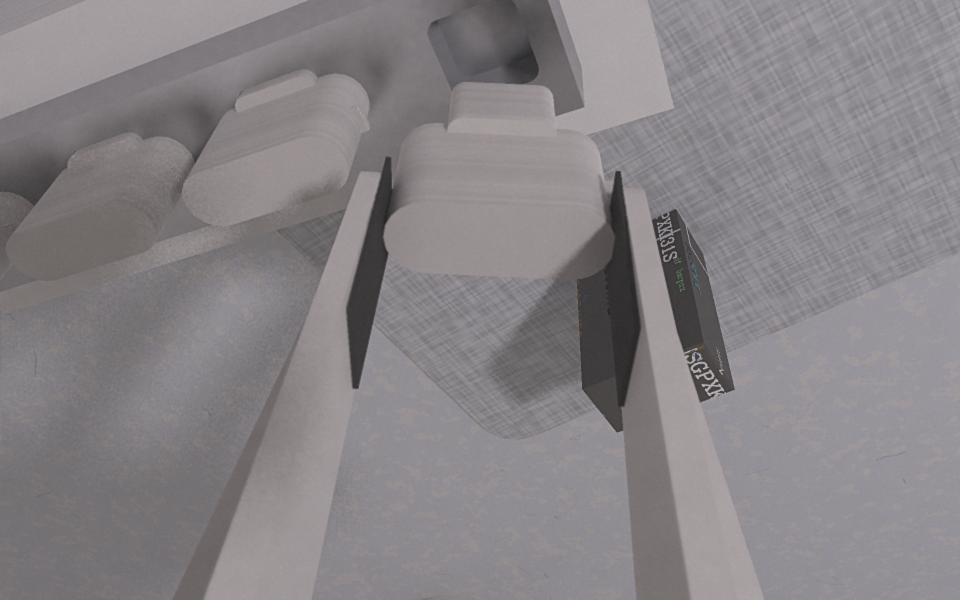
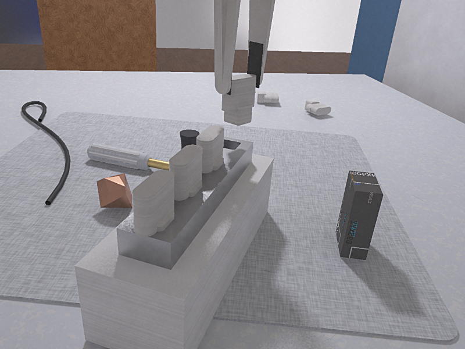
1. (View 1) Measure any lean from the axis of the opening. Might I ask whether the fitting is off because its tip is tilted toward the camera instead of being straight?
No

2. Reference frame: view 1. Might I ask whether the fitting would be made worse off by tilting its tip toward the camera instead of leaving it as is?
No

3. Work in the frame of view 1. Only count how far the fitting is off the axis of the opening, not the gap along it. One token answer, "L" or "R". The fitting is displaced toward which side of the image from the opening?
R

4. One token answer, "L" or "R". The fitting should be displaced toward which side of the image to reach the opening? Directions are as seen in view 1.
L

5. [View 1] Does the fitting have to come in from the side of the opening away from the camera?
Yes

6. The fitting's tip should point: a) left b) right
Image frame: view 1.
b

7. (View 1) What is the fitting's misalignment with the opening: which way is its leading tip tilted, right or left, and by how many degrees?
Left, 2 degrees

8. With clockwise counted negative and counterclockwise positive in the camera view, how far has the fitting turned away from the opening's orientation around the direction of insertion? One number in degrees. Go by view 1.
-24°

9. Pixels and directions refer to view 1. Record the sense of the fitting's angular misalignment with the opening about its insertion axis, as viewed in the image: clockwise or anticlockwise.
clockwise

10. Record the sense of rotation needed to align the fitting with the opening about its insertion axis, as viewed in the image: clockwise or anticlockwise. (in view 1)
anticlockwise
